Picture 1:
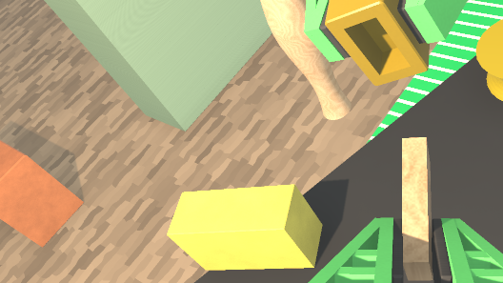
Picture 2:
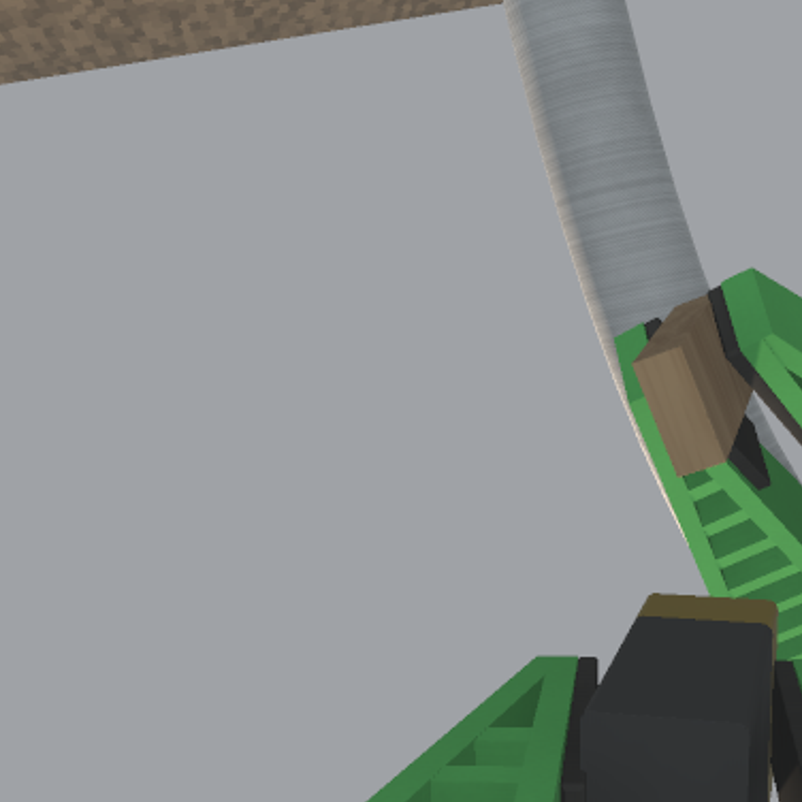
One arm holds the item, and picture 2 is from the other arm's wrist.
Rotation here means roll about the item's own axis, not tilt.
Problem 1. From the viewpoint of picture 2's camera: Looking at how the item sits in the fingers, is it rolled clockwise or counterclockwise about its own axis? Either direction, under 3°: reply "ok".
clockwise
